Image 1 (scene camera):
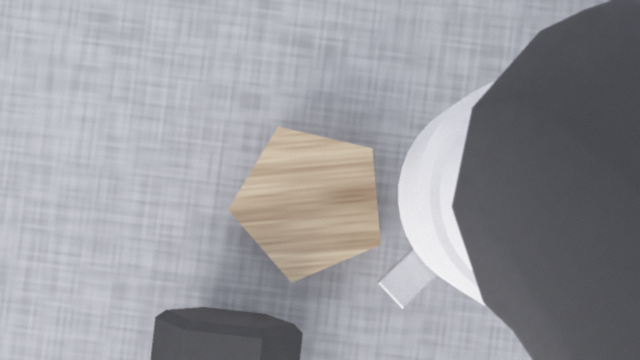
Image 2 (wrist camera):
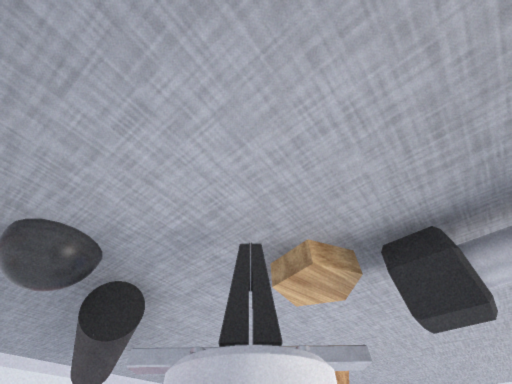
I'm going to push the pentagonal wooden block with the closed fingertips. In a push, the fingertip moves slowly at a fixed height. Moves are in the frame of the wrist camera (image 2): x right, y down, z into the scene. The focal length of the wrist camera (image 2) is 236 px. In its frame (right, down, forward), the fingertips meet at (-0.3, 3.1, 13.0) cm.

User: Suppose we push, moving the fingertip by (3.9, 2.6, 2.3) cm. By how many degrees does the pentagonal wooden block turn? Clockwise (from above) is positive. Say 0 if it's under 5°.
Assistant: 0
